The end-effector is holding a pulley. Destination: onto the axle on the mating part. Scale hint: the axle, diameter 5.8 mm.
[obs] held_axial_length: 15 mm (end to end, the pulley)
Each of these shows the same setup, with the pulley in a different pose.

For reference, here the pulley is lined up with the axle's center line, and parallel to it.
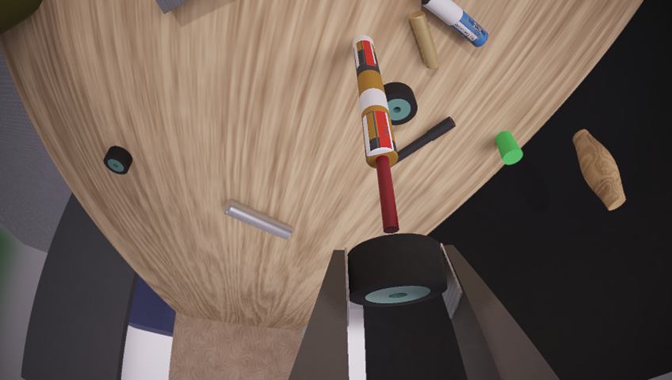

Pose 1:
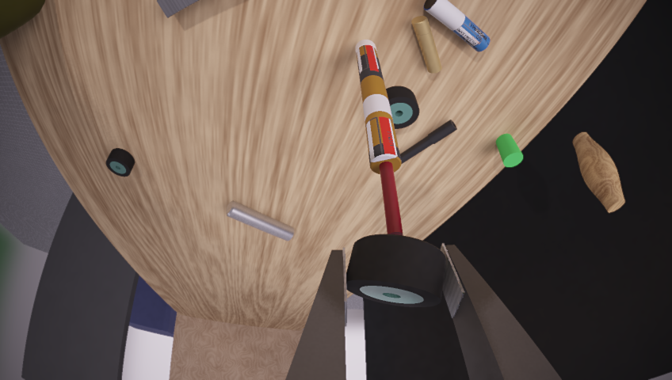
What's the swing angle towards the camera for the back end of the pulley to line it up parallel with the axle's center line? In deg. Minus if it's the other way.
0
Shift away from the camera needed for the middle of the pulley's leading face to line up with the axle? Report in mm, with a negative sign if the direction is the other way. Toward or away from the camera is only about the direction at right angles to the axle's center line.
3.0
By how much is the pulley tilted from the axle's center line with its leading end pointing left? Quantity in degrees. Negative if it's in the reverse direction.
-16
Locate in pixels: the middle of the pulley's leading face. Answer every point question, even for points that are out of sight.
x=399, y=253
